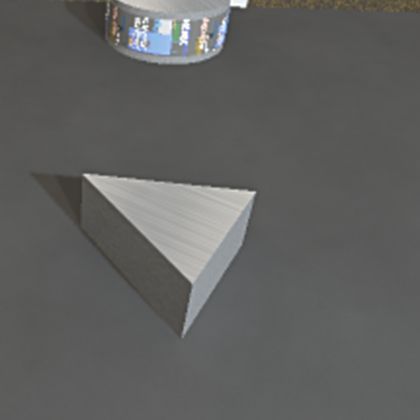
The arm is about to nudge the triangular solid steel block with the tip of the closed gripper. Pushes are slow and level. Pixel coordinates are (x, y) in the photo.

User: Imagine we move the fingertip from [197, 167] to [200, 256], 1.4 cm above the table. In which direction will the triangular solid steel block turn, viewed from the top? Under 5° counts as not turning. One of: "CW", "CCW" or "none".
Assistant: CW
